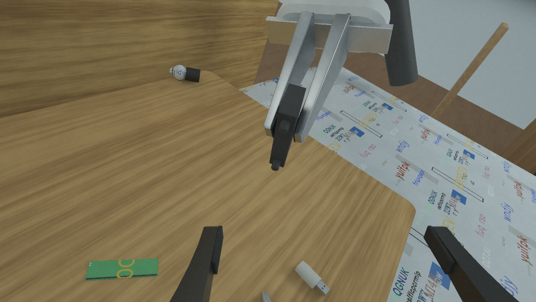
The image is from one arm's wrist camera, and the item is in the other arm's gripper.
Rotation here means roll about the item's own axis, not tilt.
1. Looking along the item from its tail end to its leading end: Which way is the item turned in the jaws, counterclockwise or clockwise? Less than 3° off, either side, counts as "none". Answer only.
Counterclockwise
